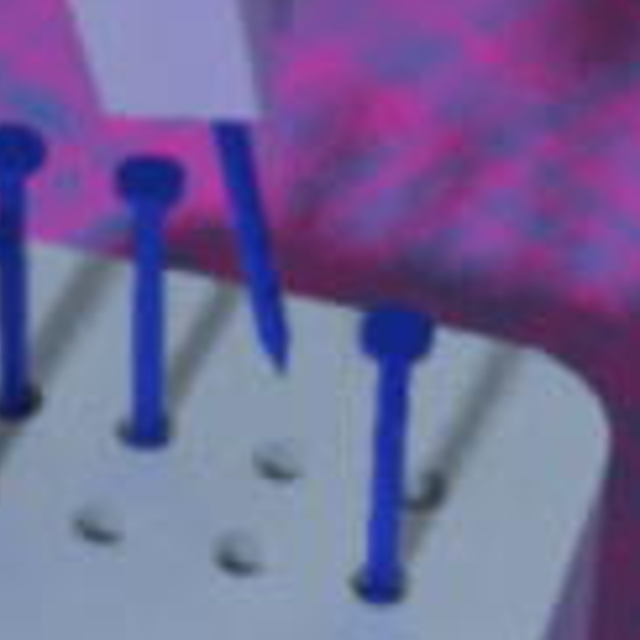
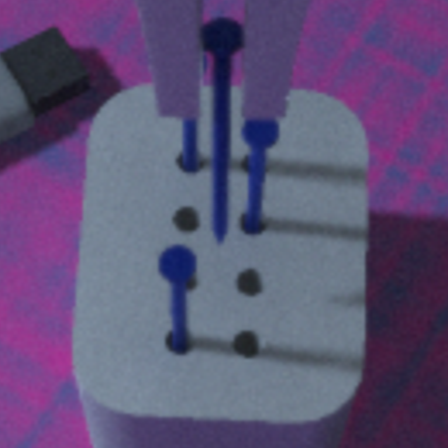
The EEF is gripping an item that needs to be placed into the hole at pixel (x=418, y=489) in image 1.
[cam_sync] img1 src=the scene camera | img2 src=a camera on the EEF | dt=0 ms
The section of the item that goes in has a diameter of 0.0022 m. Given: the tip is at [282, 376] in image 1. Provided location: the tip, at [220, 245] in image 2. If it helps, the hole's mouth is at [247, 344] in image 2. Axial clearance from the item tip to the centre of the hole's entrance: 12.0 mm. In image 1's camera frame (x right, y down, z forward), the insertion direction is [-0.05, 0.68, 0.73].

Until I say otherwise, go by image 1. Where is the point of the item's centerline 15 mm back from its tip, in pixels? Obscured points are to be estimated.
[245, 198]

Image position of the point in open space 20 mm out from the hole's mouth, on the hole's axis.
[433, 268]

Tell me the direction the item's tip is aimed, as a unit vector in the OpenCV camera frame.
[0.14, 0.70, 0.70]

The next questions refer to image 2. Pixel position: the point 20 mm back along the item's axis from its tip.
[221, 132]

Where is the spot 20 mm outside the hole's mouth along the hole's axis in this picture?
[254, 276]

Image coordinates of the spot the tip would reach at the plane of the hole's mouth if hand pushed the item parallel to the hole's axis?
[218, 287]

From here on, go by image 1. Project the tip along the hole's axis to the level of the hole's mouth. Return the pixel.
[277, 506]

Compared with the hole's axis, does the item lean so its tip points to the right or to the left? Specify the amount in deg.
11.0° right

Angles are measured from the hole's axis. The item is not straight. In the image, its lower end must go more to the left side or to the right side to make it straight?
left

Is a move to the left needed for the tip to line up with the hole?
No

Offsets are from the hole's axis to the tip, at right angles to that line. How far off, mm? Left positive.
9.5 mm

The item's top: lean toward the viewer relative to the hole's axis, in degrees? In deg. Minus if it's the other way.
-1.6

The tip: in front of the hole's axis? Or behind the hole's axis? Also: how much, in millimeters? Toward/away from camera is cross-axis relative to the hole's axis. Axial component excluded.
2.4 mm in front

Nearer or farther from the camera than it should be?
nearer
